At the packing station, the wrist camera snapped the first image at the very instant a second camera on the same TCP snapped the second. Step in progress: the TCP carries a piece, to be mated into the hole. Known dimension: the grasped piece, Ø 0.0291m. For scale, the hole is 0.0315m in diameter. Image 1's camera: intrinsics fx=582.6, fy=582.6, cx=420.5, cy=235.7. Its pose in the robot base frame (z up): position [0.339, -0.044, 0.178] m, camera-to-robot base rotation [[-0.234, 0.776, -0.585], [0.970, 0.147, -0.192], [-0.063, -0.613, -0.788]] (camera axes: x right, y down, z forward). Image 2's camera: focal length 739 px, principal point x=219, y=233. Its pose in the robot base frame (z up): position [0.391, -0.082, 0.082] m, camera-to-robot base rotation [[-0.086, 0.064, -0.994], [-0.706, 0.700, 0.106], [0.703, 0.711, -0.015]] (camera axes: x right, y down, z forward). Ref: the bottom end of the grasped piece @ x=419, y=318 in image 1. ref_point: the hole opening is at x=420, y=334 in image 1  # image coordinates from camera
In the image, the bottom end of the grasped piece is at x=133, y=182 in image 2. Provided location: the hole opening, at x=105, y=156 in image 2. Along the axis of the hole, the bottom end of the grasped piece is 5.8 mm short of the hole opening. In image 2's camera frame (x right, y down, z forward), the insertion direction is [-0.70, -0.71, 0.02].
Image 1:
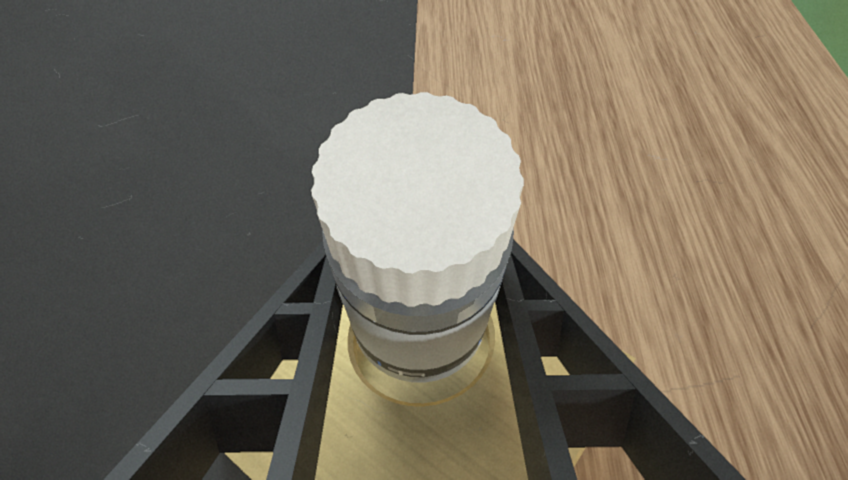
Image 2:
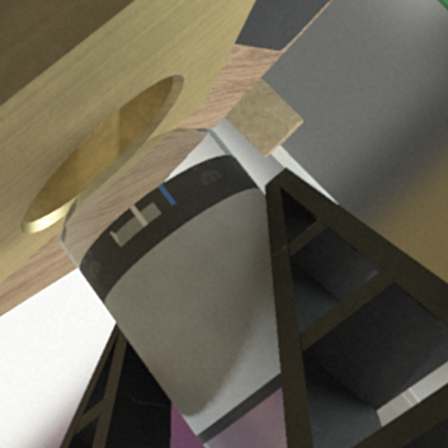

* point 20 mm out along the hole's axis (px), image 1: x=414, y=287
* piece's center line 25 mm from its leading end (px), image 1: x=418, y=275
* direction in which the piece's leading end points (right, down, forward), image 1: [0.00, 0.44, 0.90]
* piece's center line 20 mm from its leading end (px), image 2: x=211, y=285
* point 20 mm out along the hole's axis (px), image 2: x=197, y=249
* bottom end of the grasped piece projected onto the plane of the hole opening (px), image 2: x=107, y=155
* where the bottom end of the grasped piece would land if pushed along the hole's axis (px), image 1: x=420, y=331

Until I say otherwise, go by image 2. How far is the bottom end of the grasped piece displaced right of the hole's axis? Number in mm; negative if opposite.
0.3

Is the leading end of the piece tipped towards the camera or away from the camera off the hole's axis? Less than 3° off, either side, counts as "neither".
away

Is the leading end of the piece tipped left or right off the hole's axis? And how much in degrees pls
7° right

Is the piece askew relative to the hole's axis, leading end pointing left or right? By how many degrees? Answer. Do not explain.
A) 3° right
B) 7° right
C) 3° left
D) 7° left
B

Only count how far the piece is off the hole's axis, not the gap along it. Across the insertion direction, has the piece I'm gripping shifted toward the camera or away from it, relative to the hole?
It has shifted away from the camera.
